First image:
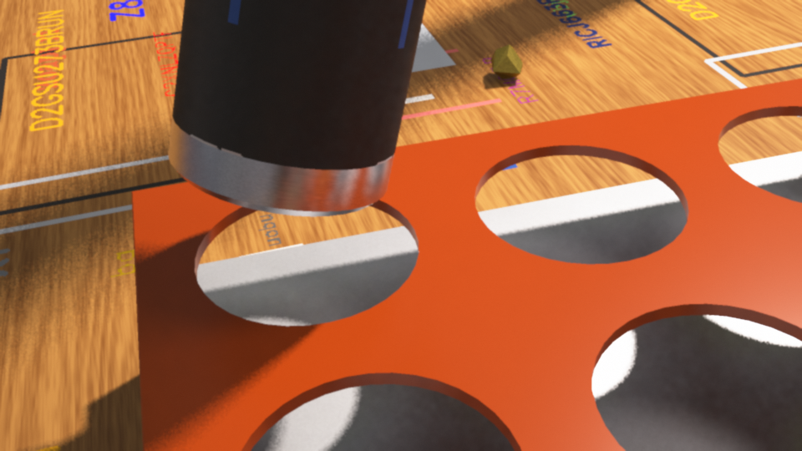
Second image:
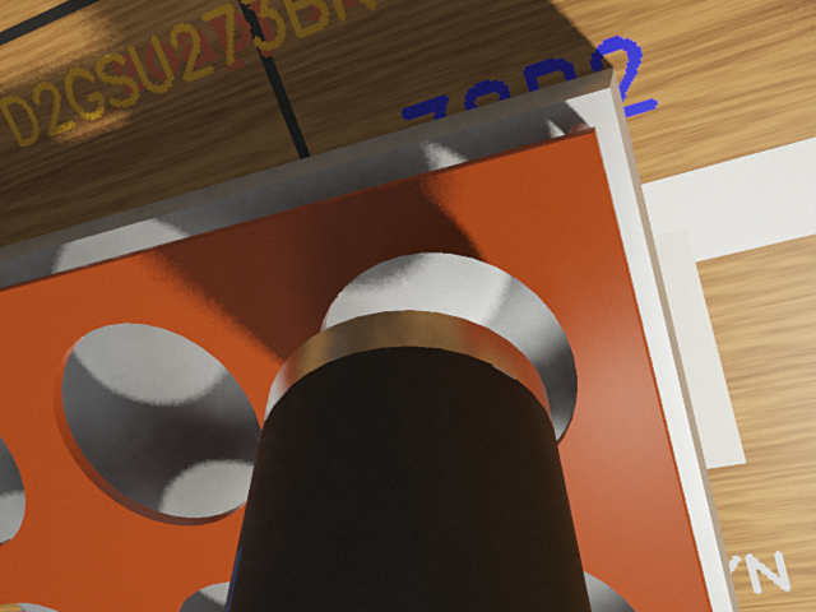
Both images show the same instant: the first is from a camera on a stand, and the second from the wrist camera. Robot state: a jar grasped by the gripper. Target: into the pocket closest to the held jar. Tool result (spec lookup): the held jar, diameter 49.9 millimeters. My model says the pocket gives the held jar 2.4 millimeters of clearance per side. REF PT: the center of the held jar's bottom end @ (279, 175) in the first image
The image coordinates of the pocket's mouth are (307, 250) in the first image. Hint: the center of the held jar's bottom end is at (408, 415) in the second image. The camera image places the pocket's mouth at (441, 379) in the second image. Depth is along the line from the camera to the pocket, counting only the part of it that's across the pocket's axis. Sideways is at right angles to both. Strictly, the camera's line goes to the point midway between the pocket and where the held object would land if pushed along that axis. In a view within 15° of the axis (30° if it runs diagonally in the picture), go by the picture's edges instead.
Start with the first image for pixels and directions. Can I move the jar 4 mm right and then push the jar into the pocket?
No. Tilt the jar's back end 15 deg left and 11 deg towards the camera, pivoting on its leading end. Then make that move, and push it straight in.
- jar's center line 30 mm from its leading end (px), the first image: (299, 47)
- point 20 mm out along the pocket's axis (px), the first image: (299, 182)
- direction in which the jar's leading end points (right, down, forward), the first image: [-0.20, 0.91, 0.37]
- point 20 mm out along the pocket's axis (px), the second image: (418, 429)
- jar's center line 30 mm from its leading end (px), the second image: (408, 555)
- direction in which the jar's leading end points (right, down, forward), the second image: [0.00, -0.58, 0.81]
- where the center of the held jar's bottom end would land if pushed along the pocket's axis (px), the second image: (435, 360)
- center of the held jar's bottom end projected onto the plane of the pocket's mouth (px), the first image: (289, 253)
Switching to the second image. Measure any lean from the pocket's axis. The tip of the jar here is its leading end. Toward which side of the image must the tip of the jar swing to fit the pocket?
Right
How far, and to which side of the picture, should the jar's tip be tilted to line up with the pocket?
18° to the right
